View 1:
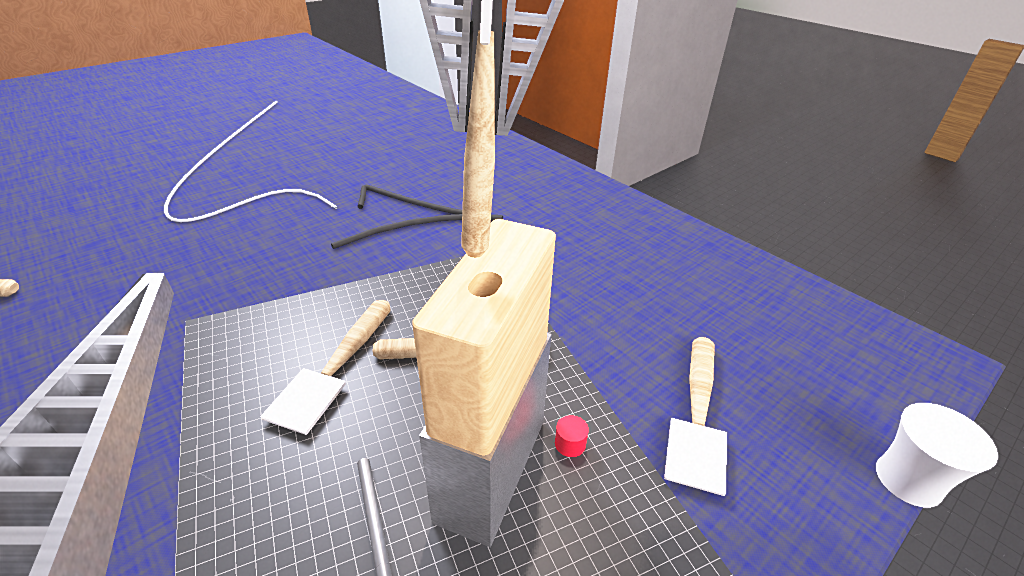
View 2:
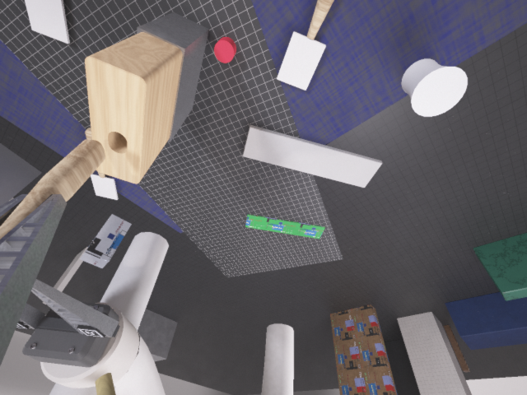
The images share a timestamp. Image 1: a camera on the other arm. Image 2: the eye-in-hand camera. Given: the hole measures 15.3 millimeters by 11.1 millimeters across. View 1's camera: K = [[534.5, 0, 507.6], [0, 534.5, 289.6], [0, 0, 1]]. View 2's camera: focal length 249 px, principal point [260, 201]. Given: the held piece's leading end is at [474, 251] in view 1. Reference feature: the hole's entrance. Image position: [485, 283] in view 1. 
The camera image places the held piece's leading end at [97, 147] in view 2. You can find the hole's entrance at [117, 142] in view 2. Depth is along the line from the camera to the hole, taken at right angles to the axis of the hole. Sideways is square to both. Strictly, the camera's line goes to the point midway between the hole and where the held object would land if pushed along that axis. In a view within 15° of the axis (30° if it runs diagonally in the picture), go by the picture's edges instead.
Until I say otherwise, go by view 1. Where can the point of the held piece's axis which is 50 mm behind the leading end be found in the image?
[482, 113]
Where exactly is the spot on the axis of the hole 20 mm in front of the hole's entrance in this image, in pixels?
[484, 238]
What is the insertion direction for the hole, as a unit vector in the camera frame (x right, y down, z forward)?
[-0.02, 0.78, 0.63]
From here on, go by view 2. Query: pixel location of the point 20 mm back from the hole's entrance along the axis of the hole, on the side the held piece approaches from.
[99, 161]
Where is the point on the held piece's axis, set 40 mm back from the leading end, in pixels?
[51, 193]
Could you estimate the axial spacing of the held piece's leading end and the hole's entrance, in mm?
11.7 mm
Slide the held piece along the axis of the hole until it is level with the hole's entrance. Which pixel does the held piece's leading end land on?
[108, 136]
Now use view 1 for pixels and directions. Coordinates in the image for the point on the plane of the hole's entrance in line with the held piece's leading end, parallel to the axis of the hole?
[475, 277]
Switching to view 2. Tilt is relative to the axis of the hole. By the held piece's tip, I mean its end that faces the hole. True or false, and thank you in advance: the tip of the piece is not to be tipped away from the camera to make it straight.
True
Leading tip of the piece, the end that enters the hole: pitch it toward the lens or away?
Toward the lens
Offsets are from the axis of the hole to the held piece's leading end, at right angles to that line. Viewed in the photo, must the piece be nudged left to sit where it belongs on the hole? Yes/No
No
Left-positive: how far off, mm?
5.5 mm
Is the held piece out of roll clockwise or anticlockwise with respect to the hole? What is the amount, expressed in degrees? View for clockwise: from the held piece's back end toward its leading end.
Anticlockwise, 21.9°
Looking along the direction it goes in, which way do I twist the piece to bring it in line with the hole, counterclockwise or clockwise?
Twist it 21.9° clockwise.
